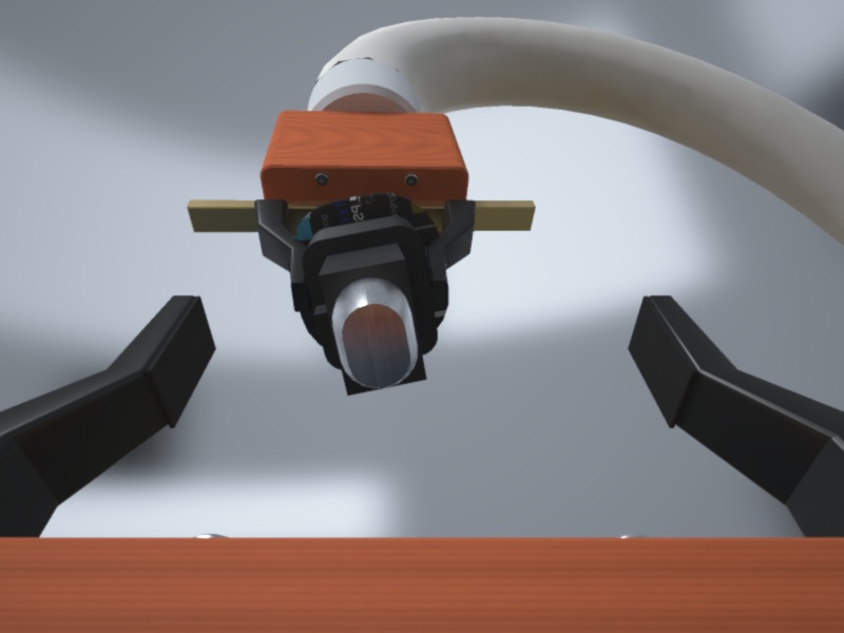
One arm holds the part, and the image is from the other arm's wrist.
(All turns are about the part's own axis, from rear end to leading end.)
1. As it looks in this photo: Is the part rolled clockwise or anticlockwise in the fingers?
Anticlockwise
